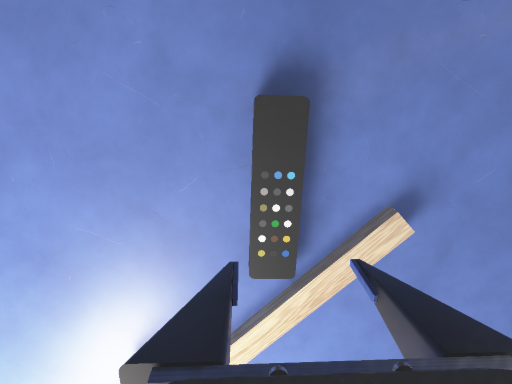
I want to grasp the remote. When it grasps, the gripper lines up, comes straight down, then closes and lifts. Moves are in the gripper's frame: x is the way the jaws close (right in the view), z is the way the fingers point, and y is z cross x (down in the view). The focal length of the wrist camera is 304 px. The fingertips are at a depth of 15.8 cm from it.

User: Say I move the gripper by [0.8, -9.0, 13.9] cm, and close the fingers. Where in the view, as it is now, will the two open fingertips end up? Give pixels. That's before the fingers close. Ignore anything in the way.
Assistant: [248, 87] and [314, 87]

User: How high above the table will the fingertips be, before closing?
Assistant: 0.9 cm

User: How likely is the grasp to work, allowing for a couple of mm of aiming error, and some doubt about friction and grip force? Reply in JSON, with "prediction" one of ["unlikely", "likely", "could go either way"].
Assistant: {"prediction": "unlikely"}

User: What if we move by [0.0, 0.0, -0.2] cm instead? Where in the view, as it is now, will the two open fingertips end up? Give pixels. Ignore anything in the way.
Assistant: [238, 266] and [350, 263]

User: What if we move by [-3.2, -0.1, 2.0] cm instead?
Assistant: [183, 245] and [284, 243]

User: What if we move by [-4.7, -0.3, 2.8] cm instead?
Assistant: [160, 236] and [257, 234]

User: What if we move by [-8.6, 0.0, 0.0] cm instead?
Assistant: [68, 268] and [183, 265]

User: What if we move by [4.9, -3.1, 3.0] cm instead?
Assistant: [321, 189] and [419, 188]

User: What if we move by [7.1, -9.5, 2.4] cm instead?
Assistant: [377, 70] and [488, 71]

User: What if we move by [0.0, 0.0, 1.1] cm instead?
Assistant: [238, 254] and [343, 252]

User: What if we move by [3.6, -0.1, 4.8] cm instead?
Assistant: [292, 224] and [378, 222]
